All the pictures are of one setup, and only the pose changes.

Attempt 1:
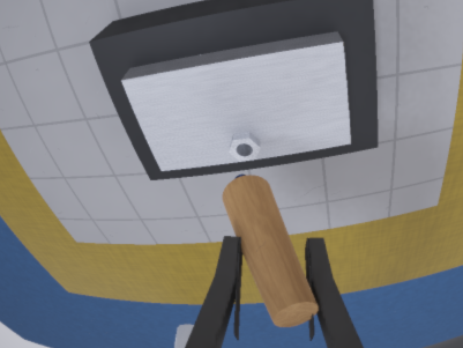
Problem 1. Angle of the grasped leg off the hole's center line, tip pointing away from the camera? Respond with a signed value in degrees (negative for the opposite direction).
9
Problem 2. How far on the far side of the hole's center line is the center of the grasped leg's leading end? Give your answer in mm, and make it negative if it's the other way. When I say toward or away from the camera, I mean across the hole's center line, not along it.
1
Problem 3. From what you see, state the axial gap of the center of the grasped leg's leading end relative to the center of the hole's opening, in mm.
22

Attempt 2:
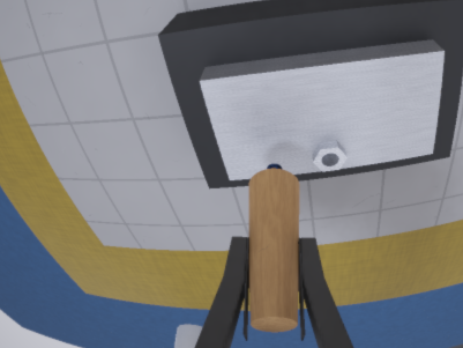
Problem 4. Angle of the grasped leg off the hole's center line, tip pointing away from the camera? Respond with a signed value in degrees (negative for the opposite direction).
0
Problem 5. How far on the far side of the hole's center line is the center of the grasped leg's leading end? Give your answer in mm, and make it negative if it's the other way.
-3
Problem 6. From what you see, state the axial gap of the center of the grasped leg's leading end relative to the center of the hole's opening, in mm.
7

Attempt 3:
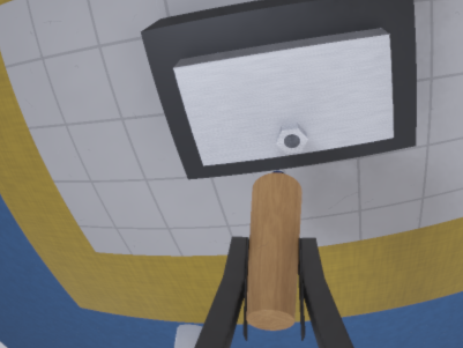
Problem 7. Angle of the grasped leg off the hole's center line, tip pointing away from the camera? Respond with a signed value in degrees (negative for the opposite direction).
0
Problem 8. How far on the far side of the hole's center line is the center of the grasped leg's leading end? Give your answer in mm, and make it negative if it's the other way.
5
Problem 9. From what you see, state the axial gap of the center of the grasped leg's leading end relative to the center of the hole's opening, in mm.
25
